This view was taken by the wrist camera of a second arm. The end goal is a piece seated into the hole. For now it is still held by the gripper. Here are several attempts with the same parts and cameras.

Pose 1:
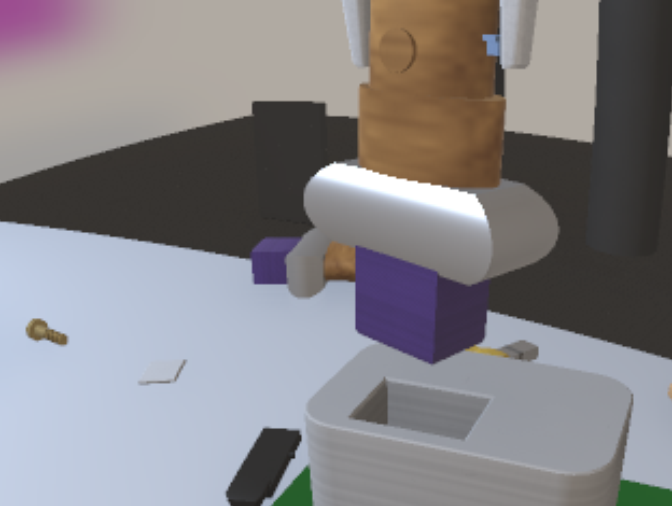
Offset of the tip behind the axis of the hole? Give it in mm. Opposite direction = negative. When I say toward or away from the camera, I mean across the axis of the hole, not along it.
4

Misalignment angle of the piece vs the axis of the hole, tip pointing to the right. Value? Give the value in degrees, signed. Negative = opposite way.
-2

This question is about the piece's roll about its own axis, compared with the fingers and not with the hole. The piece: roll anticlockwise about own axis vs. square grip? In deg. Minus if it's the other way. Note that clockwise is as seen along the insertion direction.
-6
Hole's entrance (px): (422, 406)

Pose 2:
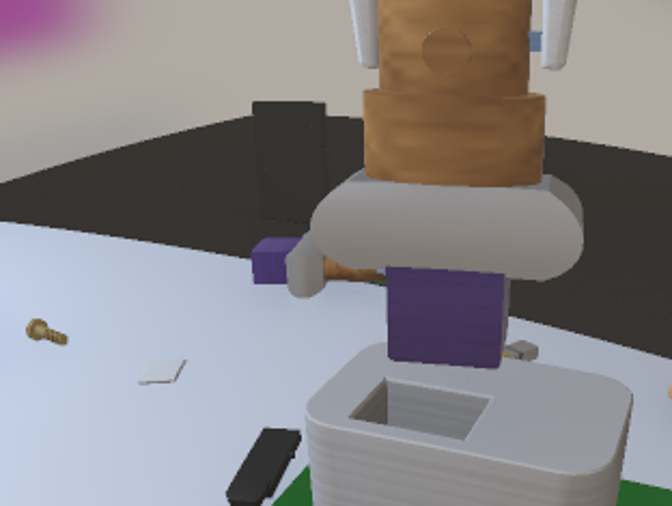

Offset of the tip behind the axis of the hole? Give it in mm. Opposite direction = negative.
-4

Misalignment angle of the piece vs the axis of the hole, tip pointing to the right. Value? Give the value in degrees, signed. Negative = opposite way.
0

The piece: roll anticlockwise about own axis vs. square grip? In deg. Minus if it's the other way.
6
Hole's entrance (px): (422, 406)

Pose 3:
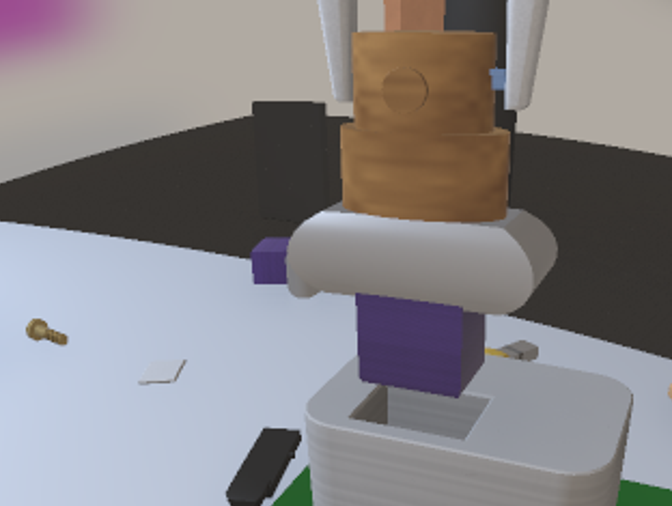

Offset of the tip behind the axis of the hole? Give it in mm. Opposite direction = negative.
0

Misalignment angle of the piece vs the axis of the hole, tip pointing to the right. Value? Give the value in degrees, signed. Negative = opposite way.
0

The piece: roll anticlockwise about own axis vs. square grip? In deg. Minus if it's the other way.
0
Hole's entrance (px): (422, 406)

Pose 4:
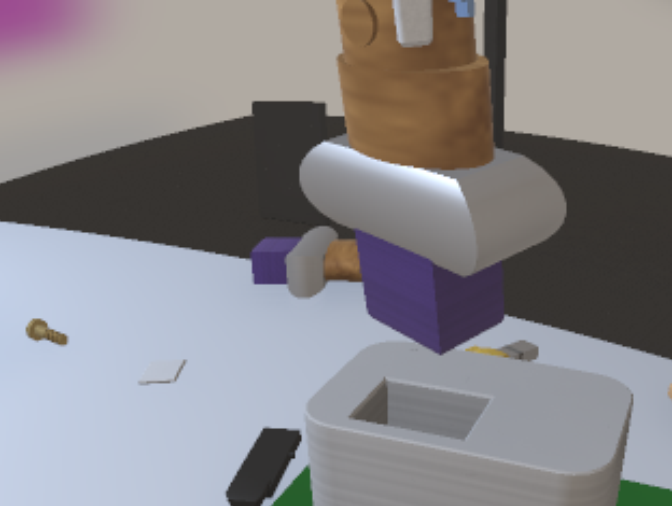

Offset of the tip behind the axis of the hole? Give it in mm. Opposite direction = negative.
-7

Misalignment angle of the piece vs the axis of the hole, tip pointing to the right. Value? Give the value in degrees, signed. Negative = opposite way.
5
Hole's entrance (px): (422, 406)
